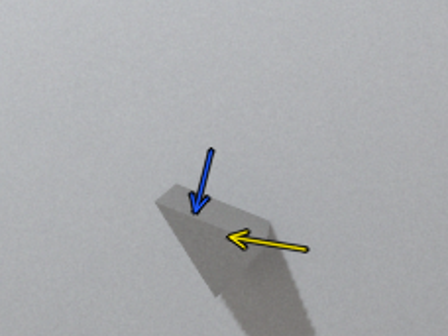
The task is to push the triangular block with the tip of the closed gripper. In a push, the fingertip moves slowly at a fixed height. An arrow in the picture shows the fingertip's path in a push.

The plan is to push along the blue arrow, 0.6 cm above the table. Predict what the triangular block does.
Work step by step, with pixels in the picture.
The push goes from [211, 150] to [195, 211].
In the picture, it goes mostly down.
The center of mass is at [218, 236]. Projected to the push's height, it's at [222, 227].
The push's line passes left of the center of mass.
Pushing down, left of the center of mass, turns it counterclockwise.
Answer: It slides, and turns counterclockwise by about 30° (seen from above).
